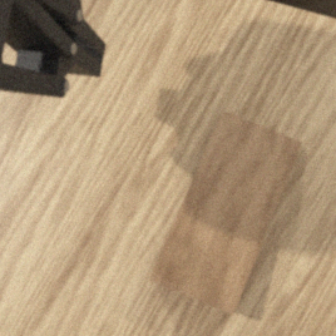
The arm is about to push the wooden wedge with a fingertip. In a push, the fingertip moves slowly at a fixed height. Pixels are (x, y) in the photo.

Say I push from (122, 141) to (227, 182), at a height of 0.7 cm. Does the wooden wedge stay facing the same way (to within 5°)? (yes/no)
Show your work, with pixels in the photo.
In the photo, it goes mostly right.
The center of mass is at (219, 231).
The push's line passes above the center of mass.
Pushing right, above the center of mass, turns it clockwise.
Answer: no
